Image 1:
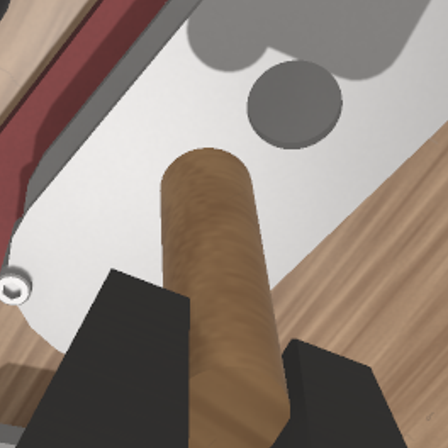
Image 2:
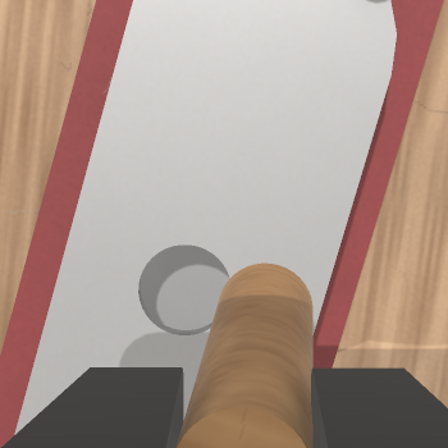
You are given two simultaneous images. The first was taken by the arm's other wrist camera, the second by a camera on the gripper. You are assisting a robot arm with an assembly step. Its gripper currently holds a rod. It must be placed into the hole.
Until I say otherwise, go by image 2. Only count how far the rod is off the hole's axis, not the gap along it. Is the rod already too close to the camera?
Yes
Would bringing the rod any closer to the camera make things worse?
Yes
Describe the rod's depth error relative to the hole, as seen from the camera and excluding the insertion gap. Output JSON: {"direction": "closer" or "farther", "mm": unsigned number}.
{"direction": "closer", "mm": 6}
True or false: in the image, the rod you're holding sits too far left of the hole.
False
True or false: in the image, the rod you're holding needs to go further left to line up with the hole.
True
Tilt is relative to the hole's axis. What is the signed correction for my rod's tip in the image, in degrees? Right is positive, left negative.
-3°
